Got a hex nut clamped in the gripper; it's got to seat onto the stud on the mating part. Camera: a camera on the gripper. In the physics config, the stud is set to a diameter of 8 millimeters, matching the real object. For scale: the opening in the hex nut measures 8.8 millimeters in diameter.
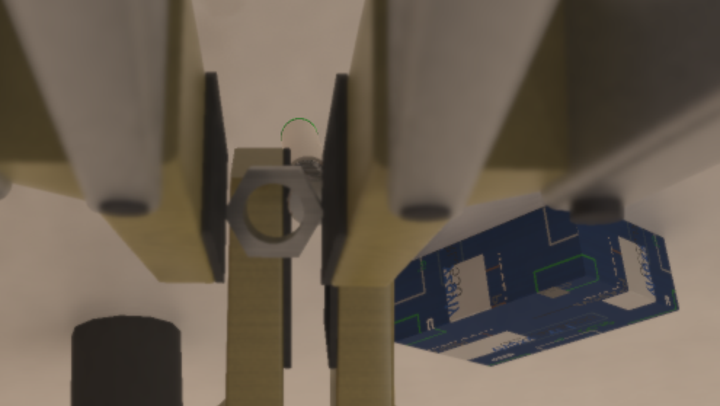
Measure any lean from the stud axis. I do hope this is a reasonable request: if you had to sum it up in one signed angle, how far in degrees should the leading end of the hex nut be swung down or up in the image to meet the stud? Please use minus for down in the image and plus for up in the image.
+3.3°
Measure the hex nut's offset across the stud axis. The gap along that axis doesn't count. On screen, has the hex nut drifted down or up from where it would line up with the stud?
Up
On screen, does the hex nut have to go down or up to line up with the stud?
Down
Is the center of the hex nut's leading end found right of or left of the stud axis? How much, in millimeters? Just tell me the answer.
5.7 mm left
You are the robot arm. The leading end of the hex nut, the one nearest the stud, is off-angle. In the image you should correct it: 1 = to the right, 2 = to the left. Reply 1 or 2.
2
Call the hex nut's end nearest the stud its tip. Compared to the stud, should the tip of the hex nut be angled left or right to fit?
Left.
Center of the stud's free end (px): (312, 203)
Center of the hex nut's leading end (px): (276, 208)
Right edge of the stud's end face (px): (336, 203)
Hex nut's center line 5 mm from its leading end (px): (274, 212)
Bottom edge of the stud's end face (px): (311, 226)
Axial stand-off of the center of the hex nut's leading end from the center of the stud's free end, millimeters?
Can't tell exactly from nearly end-on: about 0 to 18 mm. A look from the side would settle it.
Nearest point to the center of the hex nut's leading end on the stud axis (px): (314, 213)
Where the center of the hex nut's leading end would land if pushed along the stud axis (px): (276, 198)
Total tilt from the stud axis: 4.7 degrees
